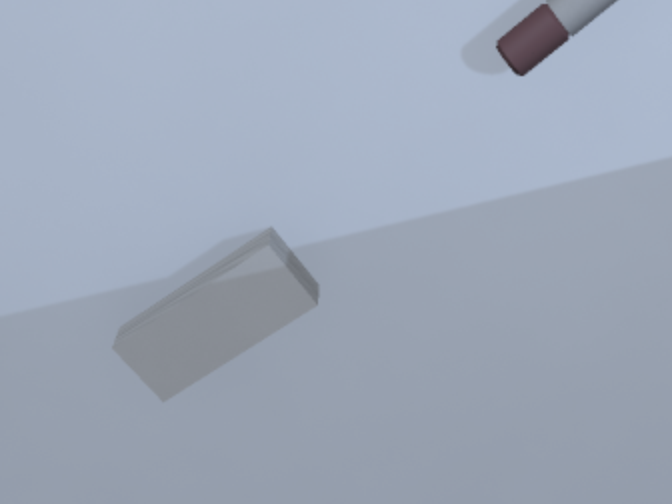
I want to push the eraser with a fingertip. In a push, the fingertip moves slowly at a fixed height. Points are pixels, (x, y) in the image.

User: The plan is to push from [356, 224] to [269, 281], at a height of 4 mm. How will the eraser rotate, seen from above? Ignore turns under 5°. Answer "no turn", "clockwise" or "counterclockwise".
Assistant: no turn

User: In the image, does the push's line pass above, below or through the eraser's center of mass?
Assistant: Through it

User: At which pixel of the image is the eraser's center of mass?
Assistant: [216, 316]
